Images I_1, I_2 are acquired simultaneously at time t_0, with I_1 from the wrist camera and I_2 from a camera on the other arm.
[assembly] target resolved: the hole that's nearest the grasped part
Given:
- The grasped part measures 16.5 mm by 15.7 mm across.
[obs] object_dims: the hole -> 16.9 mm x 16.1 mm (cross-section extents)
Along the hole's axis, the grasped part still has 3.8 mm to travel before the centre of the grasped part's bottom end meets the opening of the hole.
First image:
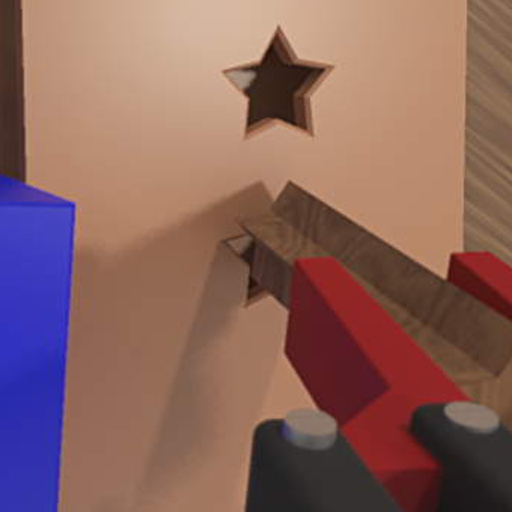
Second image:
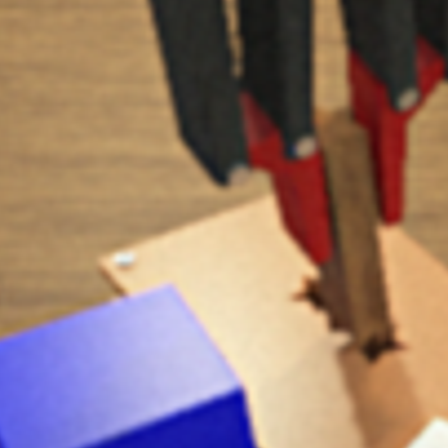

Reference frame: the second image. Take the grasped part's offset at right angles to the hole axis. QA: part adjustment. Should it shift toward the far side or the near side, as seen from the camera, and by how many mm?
Near side, 3.5 mm

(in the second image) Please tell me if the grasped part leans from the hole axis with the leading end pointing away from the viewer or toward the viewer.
Away

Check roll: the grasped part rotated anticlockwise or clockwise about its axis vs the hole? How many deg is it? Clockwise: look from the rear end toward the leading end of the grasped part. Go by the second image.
0 degrees

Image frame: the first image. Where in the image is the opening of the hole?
x=278, y=255

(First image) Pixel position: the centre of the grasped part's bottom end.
x=285, y=233

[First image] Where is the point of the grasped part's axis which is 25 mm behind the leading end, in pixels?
x=354, y=285

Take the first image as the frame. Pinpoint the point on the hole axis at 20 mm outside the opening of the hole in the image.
x=344, y=278

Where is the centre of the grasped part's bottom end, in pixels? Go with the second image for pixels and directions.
x=361, y=323

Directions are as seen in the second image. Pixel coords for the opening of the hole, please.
x=374, y=341

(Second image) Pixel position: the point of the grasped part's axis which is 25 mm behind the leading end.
x=349, y=254

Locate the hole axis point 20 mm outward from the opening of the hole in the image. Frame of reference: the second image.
x=366, y=278

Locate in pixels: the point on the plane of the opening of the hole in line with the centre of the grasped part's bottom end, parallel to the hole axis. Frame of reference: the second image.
x=363, y=334

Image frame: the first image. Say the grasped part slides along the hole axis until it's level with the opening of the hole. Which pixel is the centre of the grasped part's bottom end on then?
x=274, y=229
